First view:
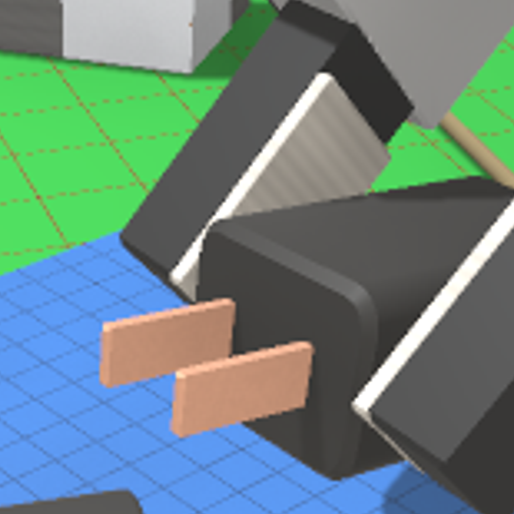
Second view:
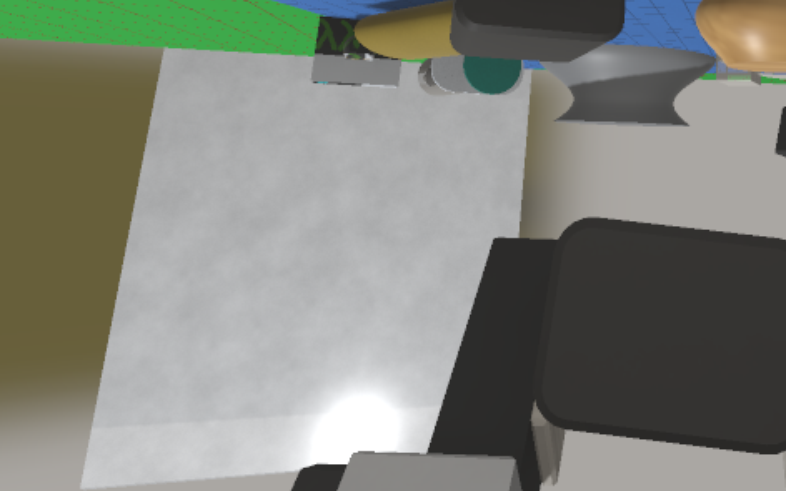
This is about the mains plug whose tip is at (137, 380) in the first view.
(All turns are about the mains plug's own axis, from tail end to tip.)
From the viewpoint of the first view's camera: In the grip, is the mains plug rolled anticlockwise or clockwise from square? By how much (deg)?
Anticlockwise, 4°
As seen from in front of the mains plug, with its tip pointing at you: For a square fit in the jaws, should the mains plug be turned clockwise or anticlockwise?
Clockwise
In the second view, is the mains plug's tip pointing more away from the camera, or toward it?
Away
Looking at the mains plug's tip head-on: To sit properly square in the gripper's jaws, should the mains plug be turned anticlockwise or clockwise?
Clockwise
